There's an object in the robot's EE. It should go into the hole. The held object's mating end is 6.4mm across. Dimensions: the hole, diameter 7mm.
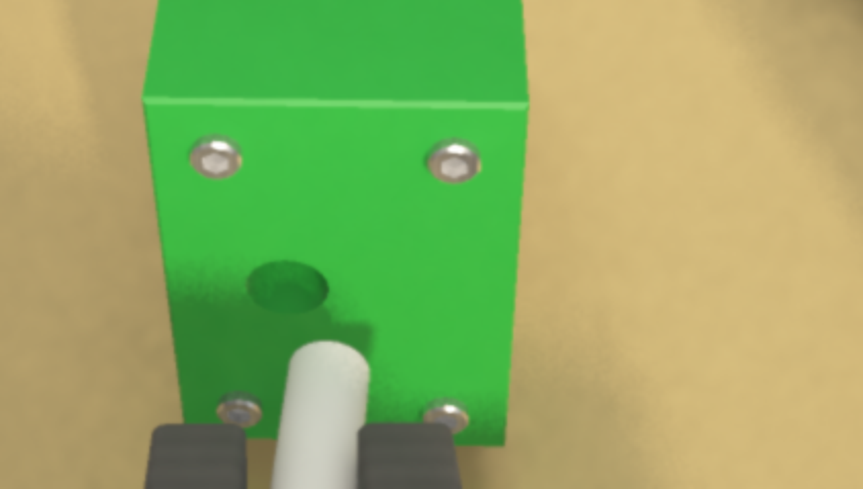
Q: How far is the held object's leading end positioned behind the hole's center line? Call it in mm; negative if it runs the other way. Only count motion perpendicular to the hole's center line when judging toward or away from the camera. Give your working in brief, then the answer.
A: Tip at [329, 371], hole at [287, 287]
Gap along the axis ≈ 9.5 mm
Pushed straight in, it lands at [333, 277]
Its miss has a component of 13.0 px toward the viewer
Scale that way ≈ 7.76 px/mm
Offset = 13.0 / 7.76 = 1.7 mm
=> -1.7

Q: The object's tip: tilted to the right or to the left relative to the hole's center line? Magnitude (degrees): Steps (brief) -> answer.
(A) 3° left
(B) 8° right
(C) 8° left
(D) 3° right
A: Tip at [329, 371]
10 mm back along its center line: [316, 467]
If it were straight, that would be at [324, 479]
The difference has a component of 8.2 px to the left
At about 13.43 px/mm, that's 8.2 / 13.43 = 0.6 mm
Its rear end leans asin(0.6 / 10) = 3° that way, so its tip points to the right
=> D

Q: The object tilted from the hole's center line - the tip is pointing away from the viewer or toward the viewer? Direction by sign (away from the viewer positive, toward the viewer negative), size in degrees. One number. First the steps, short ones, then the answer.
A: Tip at [329, 371]
10 mm back along its center line: [316, 467]
If it were straight, that would be at [324, 479]
The difference has a component of 10.3 px toward the viewer
At about 7.74 px/mm, that's 10.3 / 7.74 = 1.3 mm
Its rear end leans asin(1.3 / 10) = 7° that way, so its tip points away from the viewer
=> 7

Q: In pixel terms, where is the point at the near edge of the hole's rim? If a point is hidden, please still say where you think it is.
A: [288, 260]

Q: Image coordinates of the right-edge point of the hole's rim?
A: [329, 290]

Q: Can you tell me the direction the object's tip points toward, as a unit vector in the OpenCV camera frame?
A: [0.14, -0.54, 0.83]

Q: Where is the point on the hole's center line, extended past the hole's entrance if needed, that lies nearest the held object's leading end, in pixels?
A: [280, 380]

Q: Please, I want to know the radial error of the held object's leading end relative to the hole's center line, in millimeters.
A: 4.2
